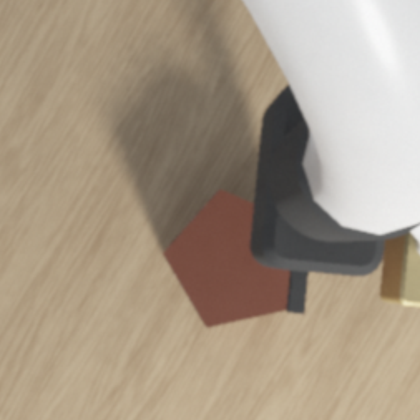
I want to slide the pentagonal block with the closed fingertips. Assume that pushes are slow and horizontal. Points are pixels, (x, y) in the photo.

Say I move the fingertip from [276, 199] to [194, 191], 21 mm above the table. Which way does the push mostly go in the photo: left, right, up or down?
left

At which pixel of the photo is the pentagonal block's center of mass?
[232, 260]

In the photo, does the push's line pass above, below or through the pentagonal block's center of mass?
Above it

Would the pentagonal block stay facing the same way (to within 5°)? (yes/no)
no
